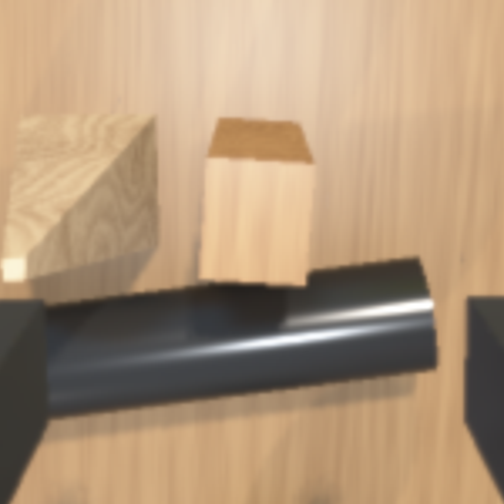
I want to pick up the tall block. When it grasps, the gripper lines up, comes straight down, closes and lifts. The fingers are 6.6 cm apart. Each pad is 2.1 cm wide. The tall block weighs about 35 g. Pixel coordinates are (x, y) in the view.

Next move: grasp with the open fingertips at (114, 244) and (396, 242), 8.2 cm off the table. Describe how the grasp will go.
The fingers miss it, and close on air.
